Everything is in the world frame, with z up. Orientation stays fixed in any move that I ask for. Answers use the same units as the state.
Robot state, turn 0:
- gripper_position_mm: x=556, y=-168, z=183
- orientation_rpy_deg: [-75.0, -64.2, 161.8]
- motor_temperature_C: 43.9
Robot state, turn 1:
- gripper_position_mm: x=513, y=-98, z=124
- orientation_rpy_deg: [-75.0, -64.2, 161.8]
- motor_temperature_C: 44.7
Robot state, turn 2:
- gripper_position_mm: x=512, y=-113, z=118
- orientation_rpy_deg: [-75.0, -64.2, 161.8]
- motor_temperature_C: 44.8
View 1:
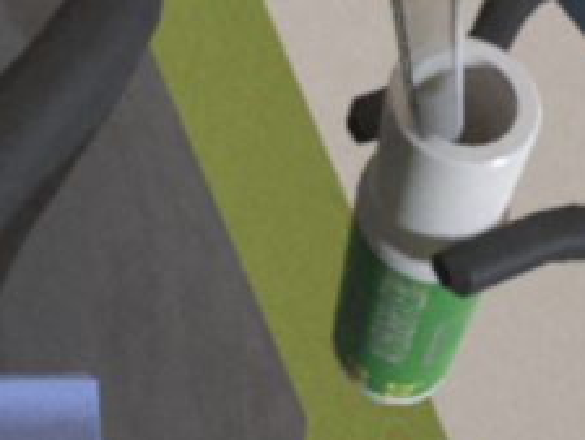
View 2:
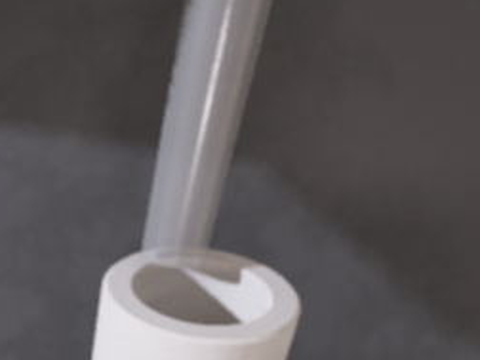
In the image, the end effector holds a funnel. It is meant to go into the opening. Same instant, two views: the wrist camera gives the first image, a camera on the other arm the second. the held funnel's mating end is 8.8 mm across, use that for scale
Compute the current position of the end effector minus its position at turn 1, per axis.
x=-1, y=-15, z=-6

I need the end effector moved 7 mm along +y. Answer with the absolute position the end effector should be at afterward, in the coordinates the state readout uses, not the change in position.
x=512, y=-106, z=118
